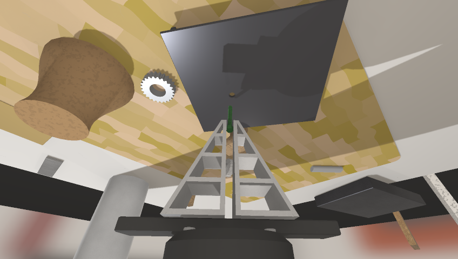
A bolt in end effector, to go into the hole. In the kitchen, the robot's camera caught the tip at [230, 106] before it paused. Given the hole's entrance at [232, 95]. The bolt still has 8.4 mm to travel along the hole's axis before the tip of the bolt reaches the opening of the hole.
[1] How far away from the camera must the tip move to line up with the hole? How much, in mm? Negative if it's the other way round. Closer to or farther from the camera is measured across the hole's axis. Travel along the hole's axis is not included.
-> -5
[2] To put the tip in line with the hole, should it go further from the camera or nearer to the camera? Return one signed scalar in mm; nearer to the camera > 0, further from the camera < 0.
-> 5
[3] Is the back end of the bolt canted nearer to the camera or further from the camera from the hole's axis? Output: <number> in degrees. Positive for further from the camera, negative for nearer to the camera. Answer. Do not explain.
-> -7
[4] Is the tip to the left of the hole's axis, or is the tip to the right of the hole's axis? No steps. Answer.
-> Left
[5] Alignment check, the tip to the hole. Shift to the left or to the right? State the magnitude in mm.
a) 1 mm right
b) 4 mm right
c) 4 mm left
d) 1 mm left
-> a
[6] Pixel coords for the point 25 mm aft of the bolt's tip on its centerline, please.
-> [229, 129]
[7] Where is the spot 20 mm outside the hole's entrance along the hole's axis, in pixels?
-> [232, 113]
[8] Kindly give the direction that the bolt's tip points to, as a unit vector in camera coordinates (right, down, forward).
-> [0.02, -0.69, 0.73]
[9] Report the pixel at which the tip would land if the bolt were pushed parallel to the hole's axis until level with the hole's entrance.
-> [230, 99]
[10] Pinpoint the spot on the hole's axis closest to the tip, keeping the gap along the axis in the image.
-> [232, 102]
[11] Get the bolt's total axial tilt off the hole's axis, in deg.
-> 7 degrees
